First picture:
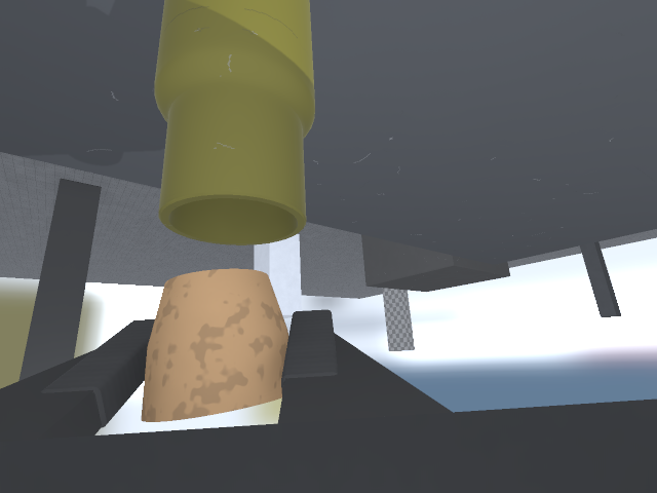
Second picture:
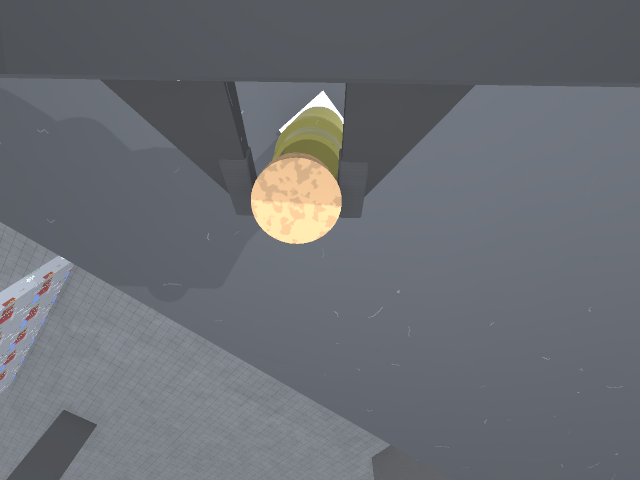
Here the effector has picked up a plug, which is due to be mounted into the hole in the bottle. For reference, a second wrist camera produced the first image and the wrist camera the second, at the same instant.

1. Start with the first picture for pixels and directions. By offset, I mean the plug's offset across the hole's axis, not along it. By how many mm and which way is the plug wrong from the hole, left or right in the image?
3.3 mm left
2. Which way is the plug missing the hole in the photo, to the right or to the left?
It's missing it to the left.
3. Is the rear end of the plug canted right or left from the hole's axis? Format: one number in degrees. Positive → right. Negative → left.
5
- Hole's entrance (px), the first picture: [236, 224]
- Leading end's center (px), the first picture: [219, 281]
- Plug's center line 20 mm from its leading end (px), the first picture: [224, 378]
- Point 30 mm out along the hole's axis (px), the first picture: [232, 362]
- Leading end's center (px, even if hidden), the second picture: [297, 182]
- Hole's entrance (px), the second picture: [308, 173]
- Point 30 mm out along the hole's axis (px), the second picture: [302, 196]
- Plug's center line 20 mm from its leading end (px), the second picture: [296, 199]
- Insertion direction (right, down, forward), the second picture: [0.03, -0.44, 0.90]
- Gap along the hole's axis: 0.0131 m
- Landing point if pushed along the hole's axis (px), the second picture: [300, 173]
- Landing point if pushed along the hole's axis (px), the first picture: [221, 225]
